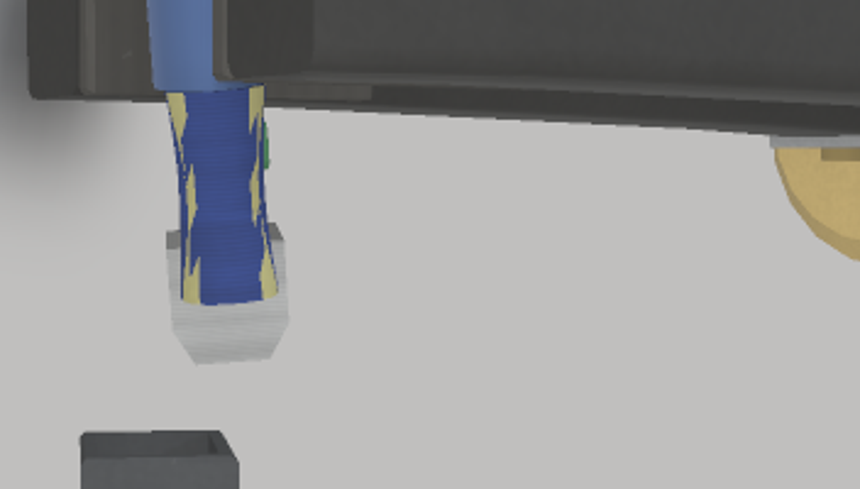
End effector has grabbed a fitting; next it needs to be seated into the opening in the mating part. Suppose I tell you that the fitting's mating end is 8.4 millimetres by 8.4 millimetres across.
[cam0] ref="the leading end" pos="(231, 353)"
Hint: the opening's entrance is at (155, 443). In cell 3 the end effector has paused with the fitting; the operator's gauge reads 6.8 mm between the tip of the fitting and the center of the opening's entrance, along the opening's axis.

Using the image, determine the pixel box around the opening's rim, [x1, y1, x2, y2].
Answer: [96, 432, 219, 455]

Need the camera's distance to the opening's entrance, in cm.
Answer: 11.2 cm

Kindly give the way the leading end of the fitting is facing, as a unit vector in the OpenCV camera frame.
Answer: [0.08, 0.97, 0.21]

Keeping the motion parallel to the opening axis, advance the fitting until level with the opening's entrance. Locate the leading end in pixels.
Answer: (231, 442)

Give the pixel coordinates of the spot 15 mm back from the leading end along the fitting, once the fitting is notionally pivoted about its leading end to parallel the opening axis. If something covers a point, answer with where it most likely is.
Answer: (230, 153)

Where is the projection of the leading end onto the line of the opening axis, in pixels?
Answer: (155, 354)

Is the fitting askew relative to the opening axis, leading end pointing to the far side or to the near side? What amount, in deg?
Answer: 6.5 deg to the far side

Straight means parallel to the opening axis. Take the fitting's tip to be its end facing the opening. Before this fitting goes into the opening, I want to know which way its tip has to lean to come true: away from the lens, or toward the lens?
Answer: Toward the lens

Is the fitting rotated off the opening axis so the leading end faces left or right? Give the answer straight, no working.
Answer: right

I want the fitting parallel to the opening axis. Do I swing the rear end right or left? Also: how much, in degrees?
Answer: 4.1 deg right

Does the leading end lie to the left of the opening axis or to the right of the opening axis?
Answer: right

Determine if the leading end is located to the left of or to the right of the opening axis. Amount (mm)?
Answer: 5.7 mm right
